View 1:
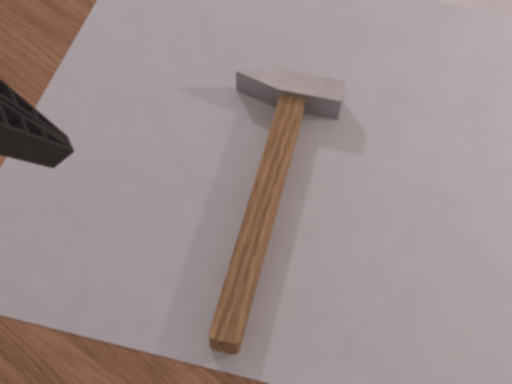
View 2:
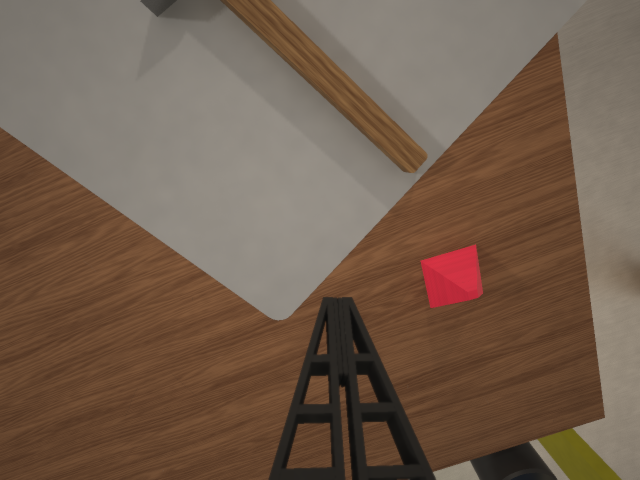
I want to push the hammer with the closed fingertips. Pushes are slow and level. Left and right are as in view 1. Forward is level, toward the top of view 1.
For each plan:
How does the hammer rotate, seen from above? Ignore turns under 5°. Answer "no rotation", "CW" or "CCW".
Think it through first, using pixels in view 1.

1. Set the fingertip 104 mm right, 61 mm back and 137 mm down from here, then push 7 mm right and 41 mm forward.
Center of mass: (294, 107)
Path: (244, 359) to (255, 303)
The line of the push goes through the center of mass.
That leaves almost no lever to turn it.
Answer: no rotation
